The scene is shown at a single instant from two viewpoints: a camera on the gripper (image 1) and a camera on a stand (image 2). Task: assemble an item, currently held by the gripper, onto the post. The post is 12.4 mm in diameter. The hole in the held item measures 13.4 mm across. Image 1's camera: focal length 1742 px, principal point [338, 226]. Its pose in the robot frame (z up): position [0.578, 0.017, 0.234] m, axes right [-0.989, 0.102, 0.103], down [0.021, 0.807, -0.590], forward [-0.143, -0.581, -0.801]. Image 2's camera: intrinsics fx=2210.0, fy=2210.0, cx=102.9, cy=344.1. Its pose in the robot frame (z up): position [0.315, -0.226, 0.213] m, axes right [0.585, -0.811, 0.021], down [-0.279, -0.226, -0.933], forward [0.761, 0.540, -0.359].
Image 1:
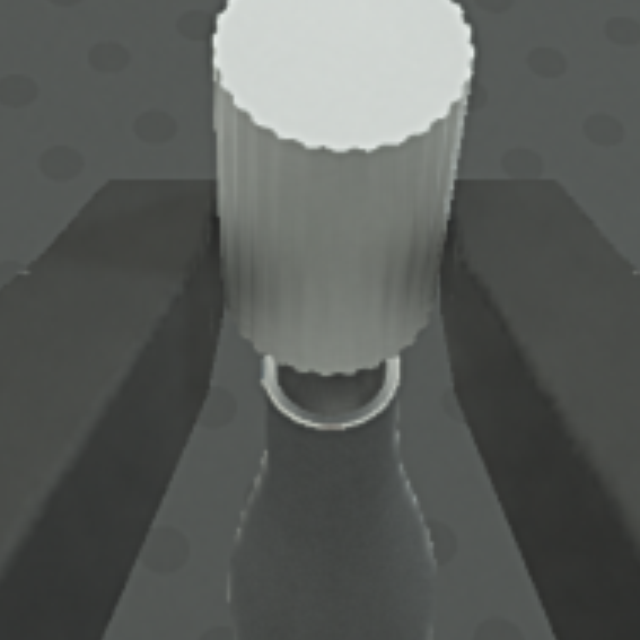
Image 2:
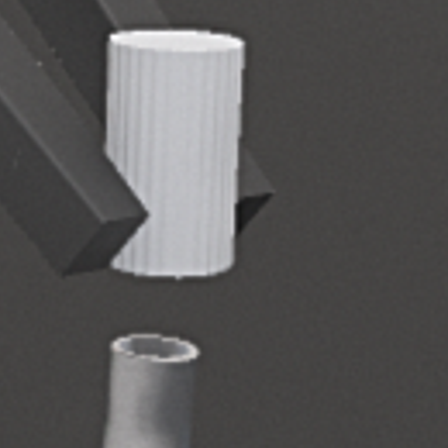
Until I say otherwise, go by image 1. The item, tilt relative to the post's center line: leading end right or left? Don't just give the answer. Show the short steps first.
Leading end at [329, 280]
30 mm back along its center line: [343, 51]
If it were straight, that would be at [327, 45]
The difference has a component of 15.9 px right
At about 14.34 px/mm, that's 15.9 / 14.34 = 1.1 mm
Its back end leans asin(1.1 / 30) = 2° that way, so its leading end points left
Answer: Left
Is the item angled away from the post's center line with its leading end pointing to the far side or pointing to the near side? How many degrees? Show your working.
If it were straight, the item would be seen about 33° from end-on
It's seen about 32° from end-on
Its back end leans 33 - 32 = 1° to the near side, so its leading end points to the far side
Answer: 1 degree to the far side
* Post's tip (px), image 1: [331, 366]
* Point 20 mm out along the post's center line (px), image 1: [330, 240]
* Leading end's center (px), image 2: [167, 259]
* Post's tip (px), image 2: [155, 347]
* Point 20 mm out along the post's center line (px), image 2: [166, 208]
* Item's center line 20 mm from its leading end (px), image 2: [173, 118]
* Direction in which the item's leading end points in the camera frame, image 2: [-0.03, 0.96, 0.28]
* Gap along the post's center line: 12.9 mm
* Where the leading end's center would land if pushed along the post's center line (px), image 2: [159, 348]
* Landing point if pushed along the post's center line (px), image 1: [329, 359]
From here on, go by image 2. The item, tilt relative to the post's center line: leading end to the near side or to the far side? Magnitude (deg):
1 degree to the far side
